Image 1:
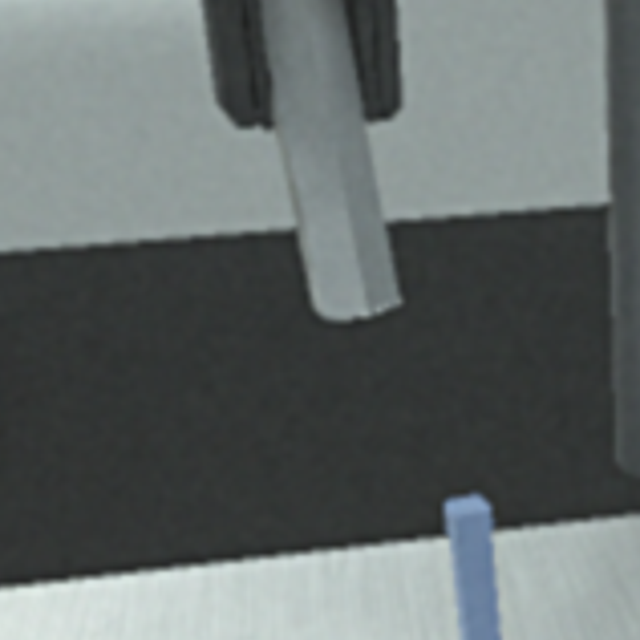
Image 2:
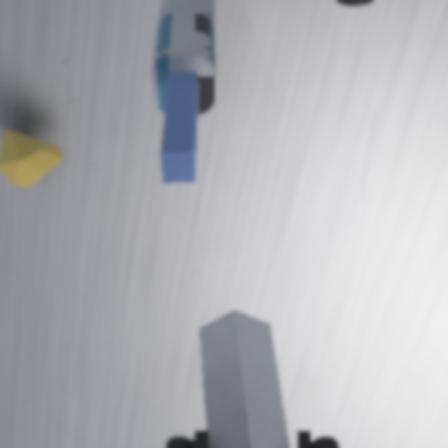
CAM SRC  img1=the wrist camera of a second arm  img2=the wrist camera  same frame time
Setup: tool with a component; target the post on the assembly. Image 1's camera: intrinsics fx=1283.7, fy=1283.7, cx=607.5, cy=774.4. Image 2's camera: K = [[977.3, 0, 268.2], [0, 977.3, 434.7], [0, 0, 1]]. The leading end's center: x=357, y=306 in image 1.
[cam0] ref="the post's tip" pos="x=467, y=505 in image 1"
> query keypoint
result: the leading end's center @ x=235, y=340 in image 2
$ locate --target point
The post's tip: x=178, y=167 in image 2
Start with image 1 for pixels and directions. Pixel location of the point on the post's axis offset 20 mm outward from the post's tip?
x=456, y=393
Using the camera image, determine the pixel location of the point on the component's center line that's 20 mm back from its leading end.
x=330, y=177
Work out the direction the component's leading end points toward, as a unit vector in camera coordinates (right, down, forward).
[0.10, 0.81, 0.57]
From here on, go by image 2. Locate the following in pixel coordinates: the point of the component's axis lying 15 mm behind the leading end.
x=241, y=396
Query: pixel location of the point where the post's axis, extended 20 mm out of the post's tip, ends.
x=174, y=219
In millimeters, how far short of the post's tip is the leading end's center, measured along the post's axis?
30.4 mm
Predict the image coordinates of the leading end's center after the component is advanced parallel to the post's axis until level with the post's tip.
x=233, y=253
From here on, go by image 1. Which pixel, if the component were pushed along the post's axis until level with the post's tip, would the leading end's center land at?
x=381, y=476
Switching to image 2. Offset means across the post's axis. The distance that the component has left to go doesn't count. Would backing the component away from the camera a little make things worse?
Yes
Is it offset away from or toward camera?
Away
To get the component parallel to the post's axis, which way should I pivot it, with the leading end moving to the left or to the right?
Right
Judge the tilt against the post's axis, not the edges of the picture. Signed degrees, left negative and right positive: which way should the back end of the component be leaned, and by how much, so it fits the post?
-3°
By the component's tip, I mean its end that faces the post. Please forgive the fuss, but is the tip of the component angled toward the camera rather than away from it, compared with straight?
Yes
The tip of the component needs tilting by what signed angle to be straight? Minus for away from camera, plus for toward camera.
-3°
